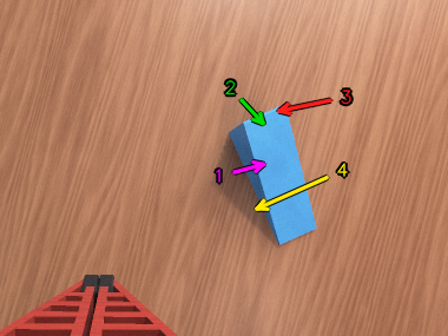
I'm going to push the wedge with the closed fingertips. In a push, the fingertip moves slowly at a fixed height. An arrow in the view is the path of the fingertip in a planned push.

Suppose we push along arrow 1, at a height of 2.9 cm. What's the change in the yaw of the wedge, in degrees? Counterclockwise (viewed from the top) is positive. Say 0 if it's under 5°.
0
